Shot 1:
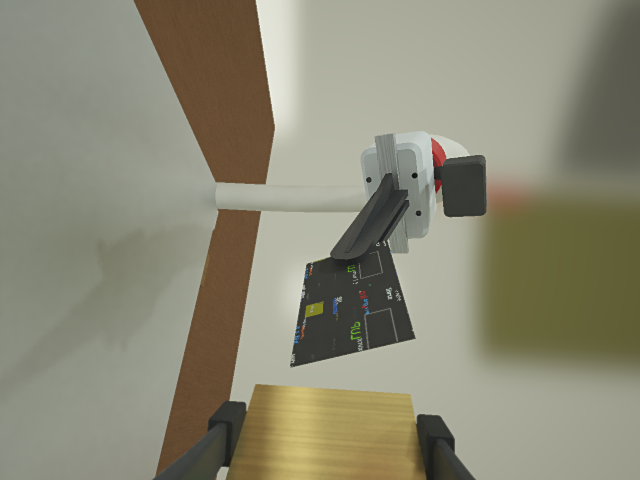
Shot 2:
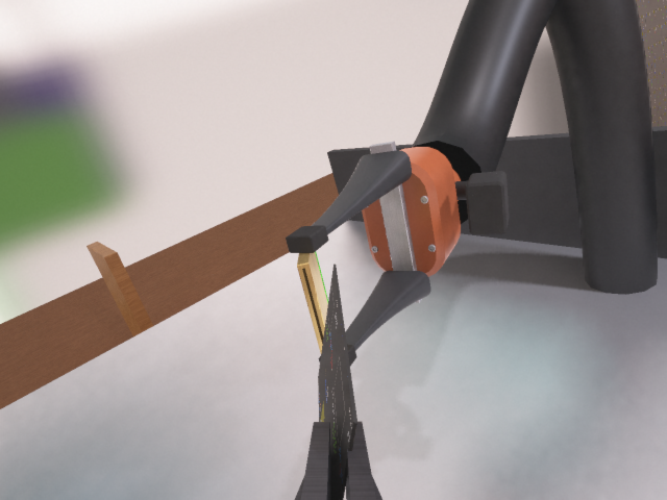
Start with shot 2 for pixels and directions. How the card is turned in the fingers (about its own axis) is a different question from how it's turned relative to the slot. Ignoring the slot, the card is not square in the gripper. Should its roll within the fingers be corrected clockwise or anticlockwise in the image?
Anticlockwise
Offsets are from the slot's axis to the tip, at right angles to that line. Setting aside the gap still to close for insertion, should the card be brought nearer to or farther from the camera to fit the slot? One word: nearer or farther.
farther
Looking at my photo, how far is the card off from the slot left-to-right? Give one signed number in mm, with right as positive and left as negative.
+3.6 mm
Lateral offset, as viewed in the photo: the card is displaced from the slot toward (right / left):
Right
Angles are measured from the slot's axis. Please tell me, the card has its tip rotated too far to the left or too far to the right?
Too far to the left.
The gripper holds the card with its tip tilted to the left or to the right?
The tip is tilted to the left.
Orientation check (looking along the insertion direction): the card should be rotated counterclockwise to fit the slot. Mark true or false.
True
